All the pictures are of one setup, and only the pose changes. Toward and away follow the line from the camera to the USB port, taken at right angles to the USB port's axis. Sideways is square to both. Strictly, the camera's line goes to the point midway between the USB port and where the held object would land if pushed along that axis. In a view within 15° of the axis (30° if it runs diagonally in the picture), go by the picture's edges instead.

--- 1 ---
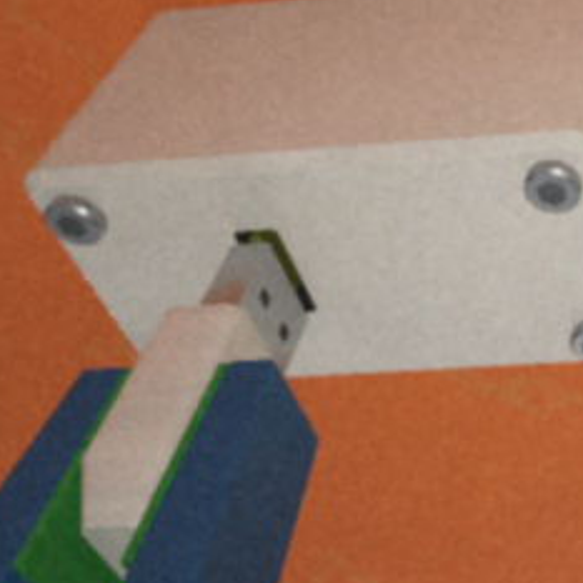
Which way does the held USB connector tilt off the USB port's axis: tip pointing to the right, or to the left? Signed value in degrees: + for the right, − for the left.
0
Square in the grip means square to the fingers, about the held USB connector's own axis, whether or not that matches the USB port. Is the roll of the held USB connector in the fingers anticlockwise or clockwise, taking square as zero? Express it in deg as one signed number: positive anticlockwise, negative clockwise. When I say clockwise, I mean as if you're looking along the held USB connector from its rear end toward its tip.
0
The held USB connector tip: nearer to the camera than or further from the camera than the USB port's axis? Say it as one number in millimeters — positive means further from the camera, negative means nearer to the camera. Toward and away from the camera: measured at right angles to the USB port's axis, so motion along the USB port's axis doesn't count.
0

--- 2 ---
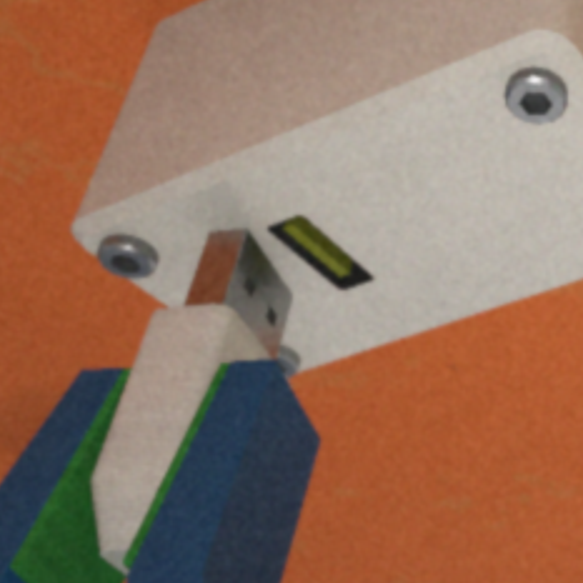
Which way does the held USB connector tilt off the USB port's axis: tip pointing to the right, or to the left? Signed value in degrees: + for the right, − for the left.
+1
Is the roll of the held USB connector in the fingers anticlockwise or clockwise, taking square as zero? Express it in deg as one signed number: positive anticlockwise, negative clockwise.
0

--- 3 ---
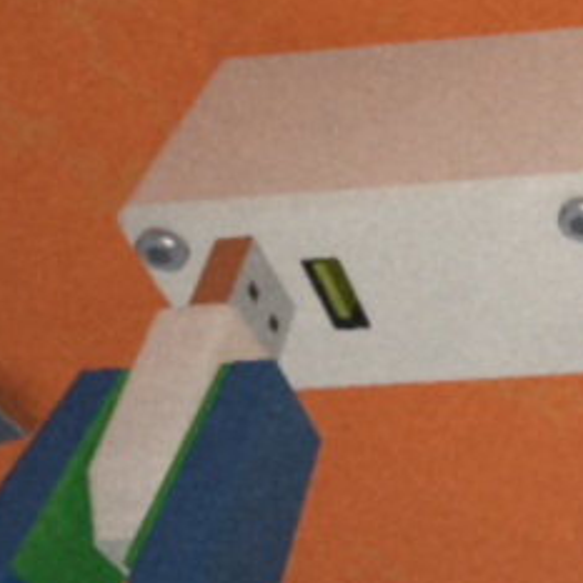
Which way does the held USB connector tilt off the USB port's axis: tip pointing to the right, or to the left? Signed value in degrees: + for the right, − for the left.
-5
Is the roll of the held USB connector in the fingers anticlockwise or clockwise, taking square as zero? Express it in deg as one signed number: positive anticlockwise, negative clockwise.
0
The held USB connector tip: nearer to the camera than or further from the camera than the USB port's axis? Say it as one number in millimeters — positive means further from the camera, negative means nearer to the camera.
-11

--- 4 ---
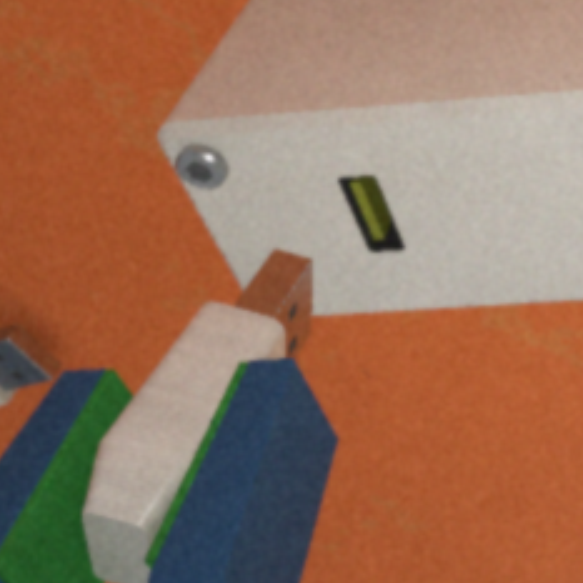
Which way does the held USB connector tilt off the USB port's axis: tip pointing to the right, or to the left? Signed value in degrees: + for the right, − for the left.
+6
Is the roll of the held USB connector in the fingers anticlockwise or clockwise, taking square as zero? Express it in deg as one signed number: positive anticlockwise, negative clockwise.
-22
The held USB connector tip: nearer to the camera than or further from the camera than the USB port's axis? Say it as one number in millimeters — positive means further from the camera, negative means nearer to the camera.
-4

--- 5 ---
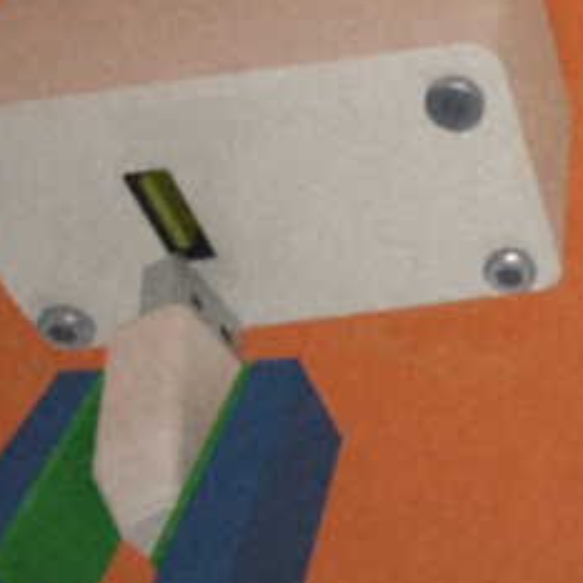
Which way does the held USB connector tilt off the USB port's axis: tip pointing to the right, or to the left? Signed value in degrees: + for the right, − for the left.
-11
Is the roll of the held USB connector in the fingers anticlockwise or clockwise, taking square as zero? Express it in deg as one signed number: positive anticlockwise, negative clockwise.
+10
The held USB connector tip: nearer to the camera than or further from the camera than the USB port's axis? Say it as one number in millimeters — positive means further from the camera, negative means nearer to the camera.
+7
